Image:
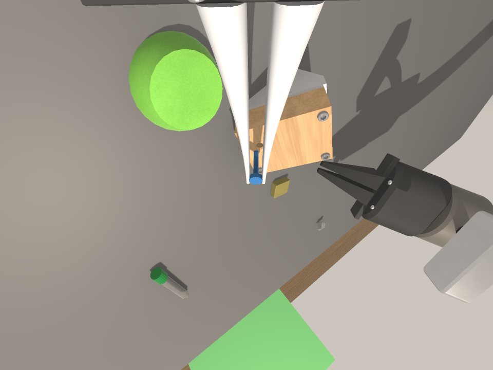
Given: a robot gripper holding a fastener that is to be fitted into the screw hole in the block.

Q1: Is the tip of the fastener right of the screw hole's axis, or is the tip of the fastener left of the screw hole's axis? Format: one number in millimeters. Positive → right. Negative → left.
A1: -3.2

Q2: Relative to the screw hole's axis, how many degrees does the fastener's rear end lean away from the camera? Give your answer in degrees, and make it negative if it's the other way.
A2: 0

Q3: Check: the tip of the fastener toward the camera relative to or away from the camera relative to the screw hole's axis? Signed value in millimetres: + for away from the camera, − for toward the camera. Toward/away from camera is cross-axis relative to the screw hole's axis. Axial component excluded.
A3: 4.7

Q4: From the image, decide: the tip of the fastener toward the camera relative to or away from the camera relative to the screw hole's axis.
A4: away

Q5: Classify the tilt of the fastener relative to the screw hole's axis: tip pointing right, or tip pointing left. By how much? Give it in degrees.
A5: right, 2°

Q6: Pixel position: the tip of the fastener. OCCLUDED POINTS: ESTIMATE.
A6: (256, 151)

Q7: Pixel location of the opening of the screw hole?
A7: (260, 146)

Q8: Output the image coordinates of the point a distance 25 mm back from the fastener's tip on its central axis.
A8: (255, 177)

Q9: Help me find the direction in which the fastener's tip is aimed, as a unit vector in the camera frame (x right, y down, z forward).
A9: [0.03, -0.83, 0.56]

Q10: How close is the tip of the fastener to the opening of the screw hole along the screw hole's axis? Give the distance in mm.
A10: 1.2 mm

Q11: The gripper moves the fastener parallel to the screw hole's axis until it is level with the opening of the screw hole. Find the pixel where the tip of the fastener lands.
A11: (256, 150)

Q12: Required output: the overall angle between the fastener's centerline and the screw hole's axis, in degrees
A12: 2°
